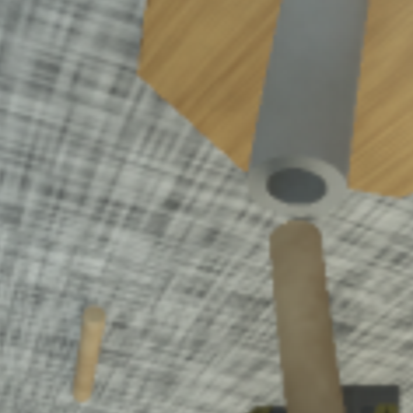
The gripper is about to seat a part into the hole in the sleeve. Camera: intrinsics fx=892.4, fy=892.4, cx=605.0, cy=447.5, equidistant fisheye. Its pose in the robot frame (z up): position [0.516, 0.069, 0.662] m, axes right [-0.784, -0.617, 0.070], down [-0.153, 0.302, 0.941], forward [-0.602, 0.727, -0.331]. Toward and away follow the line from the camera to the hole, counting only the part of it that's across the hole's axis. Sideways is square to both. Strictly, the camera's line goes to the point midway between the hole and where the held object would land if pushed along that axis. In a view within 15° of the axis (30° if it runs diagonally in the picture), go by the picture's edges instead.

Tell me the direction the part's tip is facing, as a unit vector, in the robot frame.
[0.15, 0.10, -0.98]
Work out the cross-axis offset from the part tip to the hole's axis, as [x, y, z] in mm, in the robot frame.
[1.0, -1.3, 0.0]
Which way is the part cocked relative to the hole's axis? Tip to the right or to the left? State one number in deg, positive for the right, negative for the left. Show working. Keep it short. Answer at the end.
Tip at (294, 230)
30 mm back along its center line: (313, 396)
If it were straight, that would be at (278, 401)
The difference has a component of 33.7 px to the right
At about 6.66 px/mm, that's 33.7 / 6.66 = 5.1 mm
Its back end leans asin(5.1 / 30) = 10° that way, so its tip points to the left
Answer: -10
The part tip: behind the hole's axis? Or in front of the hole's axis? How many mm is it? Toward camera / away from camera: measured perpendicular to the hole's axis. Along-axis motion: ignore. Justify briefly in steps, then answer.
Tip at (294, 230), hole at (296, 187)
Gap along the axis ≈ 7.7 mm
Pushed straight in, it lands at (299, 192)
Its miss has a component of 5.3 px away from the viewer
Scale that way ≈ 3.51 px/mm
Offset = 5.3 / 3.51 = 1.5 mm
Answer: Behind, 1.5 mm
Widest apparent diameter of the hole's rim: 62 px
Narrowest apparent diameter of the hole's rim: 37 px
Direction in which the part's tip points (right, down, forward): [-0.24, -0.92, 0.31]
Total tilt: 10°
